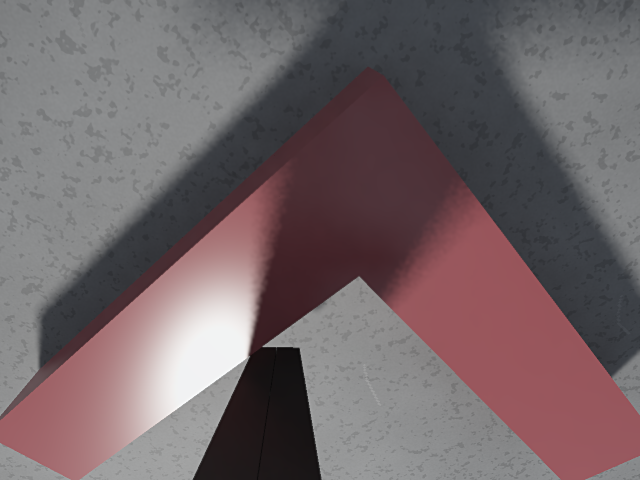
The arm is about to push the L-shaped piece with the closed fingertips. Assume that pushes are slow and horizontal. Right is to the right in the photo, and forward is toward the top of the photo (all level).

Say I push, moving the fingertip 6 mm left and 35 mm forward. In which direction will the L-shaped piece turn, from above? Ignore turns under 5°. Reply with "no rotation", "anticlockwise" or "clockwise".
clockwise

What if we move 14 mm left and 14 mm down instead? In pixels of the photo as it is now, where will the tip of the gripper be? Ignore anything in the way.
(236, 331)
